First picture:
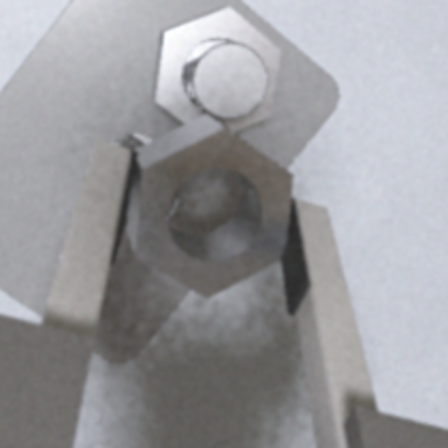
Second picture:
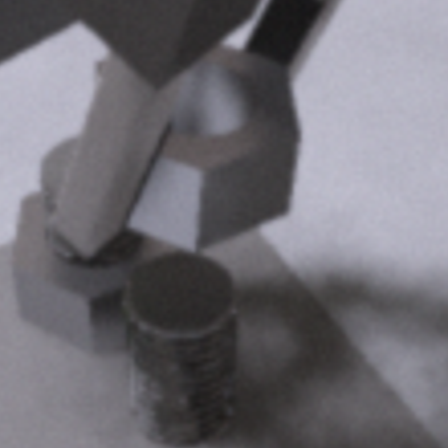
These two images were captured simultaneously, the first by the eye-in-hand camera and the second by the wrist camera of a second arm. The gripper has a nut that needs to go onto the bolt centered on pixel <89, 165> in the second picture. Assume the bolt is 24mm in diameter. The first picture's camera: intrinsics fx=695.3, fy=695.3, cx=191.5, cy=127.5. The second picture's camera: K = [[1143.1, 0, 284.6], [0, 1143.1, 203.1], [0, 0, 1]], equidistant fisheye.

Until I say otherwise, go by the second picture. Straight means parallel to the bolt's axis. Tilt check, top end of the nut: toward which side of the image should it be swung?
Left
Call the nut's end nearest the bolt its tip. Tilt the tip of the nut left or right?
Right
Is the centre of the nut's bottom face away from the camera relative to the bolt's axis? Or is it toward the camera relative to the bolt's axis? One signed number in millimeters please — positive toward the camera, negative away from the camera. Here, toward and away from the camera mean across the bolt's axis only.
23
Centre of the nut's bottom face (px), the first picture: (199, 192)
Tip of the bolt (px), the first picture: (230, 81)
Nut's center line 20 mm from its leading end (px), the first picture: (215, 214)
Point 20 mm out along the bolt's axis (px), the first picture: (244, 87)
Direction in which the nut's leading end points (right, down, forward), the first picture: [-0.19, -0.19, 0.96]
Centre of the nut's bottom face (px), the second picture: (189, 177)
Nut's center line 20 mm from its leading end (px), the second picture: (195, 98)
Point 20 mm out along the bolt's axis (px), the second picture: (84, 96)
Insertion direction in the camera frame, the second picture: [-0.06, 0.72, 0.70]
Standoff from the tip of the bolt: 17 mm
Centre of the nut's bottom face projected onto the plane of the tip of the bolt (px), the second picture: (189, 235)
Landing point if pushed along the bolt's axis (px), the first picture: (191, 179)
